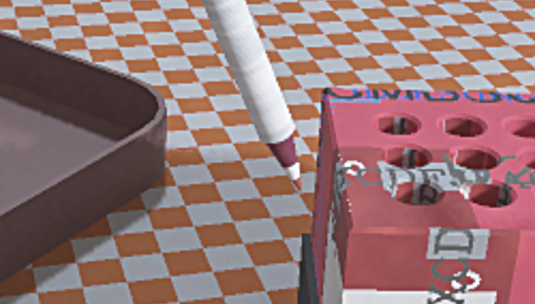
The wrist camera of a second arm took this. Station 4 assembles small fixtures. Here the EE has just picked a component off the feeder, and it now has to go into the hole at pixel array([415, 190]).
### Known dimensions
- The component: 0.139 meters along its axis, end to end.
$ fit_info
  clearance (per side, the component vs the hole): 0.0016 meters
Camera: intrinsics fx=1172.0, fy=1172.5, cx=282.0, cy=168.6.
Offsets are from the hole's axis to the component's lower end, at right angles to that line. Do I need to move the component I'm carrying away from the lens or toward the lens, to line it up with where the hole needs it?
I need to move it away from the lens.

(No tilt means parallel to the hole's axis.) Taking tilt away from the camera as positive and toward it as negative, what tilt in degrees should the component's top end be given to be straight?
+8.4°

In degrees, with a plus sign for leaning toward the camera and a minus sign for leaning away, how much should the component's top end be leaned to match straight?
-8.4°

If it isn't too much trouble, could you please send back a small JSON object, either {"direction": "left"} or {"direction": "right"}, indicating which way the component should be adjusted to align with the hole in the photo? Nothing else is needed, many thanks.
{"direction": "right"}

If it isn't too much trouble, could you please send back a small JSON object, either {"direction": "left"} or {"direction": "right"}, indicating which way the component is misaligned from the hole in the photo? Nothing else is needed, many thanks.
{"direction": "left"}

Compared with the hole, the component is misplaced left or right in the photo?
Left

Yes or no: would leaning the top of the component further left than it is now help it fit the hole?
no
